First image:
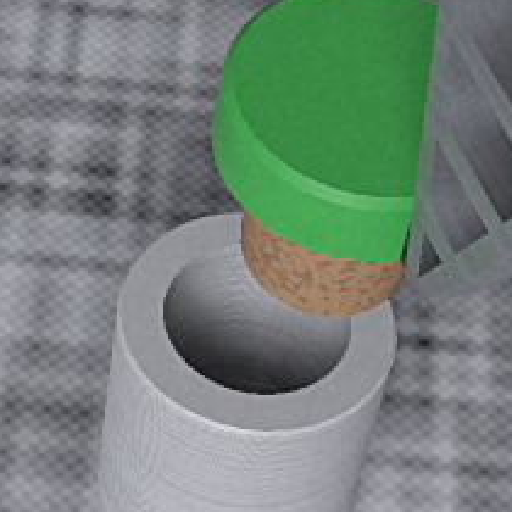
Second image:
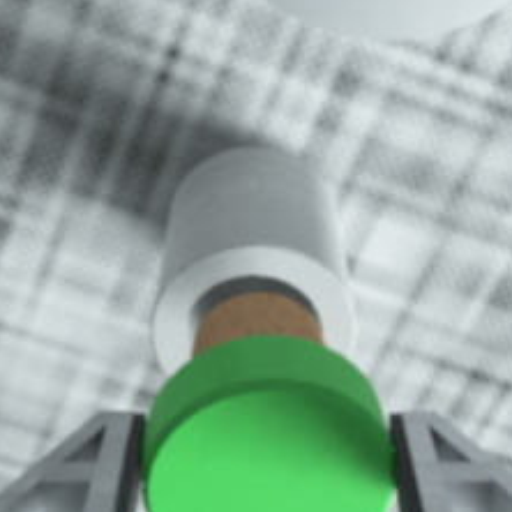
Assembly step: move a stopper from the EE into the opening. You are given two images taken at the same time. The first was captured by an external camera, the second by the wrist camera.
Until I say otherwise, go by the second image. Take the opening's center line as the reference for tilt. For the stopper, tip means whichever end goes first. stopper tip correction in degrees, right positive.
2.8

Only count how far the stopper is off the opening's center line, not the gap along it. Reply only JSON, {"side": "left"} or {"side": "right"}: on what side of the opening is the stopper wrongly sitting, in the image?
{"side": "right"}

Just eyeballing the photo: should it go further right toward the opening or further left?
It should go further left.

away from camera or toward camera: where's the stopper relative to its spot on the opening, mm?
toward camera, 6.4 mm

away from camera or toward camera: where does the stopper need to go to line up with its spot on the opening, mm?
away from camera, 6.4 mm

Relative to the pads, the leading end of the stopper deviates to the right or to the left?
left
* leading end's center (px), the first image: [324, 246]
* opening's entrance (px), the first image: [257, 317]
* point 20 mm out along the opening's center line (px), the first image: [279, 211]
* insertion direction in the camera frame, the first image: [-0.04, 0.60, 0.80]
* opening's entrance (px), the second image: [253, 334]
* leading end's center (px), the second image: [258, 348]
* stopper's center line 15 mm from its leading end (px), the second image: [263, 416]
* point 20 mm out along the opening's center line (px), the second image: [253, 417]
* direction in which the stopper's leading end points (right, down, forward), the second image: [-0.06, -0.35, 0.94]
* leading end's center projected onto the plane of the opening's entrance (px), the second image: [257, 301]
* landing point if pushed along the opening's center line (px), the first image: [308, 311]

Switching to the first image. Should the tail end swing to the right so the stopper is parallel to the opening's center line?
no

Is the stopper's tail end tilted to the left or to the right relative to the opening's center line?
right
